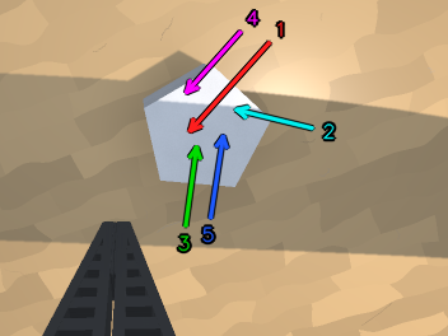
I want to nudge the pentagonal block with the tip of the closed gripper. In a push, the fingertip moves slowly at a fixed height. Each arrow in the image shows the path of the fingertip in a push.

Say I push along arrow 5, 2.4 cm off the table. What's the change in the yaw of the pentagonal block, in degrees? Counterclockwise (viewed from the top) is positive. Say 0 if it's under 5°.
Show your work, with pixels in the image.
The push goes from [210, 217] to [223, 136].
In the image, it goes mostly up.
The center of mass is at [199, 127].
The push's line passes right of the center of mass.
Pushing up, right of the center of mass, turns it counterclockwise.
Answer: 24
